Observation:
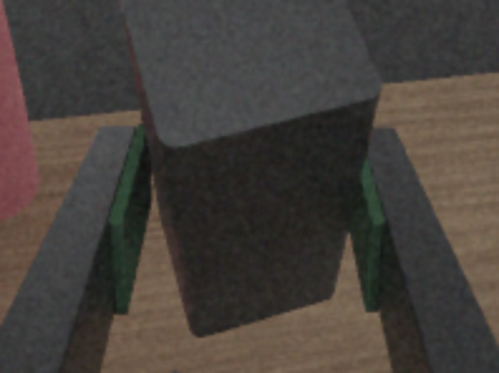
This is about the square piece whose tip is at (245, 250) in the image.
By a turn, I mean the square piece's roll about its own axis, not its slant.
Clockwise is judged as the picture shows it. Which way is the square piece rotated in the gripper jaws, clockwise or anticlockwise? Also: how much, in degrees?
Anticlockwise, 17 degrees
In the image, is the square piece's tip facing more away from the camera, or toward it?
Away
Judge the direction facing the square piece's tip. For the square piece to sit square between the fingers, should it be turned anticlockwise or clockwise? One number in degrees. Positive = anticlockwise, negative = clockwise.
+17
